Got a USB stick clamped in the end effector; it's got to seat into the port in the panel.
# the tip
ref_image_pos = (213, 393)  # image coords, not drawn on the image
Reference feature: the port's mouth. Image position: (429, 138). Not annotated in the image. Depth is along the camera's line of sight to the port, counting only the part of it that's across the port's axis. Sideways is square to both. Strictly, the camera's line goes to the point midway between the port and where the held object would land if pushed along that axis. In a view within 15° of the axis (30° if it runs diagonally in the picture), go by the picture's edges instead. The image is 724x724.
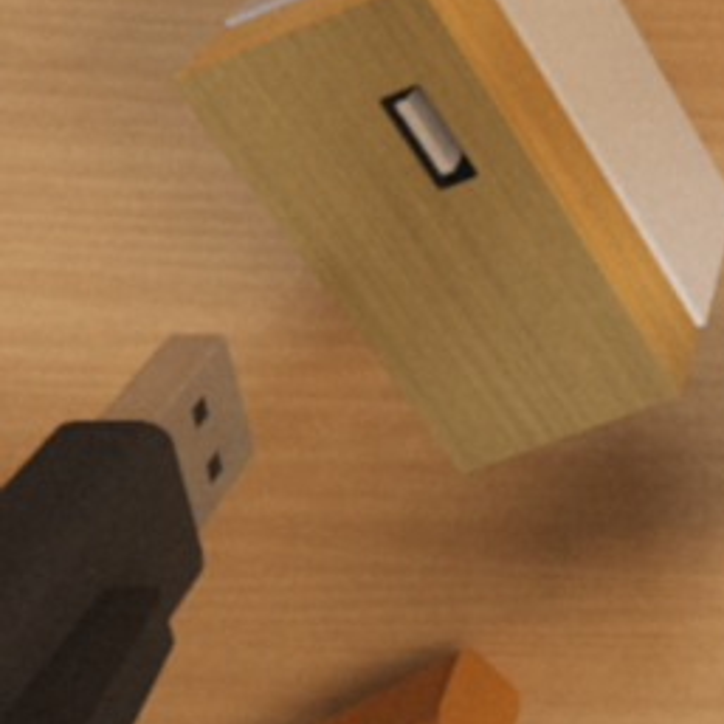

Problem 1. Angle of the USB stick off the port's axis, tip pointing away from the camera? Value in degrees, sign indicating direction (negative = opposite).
1.0
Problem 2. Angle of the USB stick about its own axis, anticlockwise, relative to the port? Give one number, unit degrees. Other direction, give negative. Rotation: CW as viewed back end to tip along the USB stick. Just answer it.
-22.1
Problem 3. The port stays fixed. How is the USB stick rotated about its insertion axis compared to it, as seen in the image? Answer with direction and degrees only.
clockwise 22.1 degrees
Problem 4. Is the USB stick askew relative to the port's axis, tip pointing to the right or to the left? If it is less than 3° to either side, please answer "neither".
neither
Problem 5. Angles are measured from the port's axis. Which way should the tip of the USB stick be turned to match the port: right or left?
Left
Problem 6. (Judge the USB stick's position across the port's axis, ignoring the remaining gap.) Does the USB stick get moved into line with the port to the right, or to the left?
right
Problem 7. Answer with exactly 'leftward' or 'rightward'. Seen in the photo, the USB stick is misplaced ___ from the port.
leftward
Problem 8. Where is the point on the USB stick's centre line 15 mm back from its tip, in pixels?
(110, 527)
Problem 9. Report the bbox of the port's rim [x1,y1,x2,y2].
[376, 82, 480, 192]
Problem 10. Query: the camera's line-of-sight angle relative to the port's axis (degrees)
35.1
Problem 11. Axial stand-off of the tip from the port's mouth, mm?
44.3 mm
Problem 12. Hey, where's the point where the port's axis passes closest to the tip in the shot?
(249, 410)
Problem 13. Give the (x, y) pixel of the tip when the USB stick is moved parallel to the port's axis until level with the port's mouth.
(403, 124)
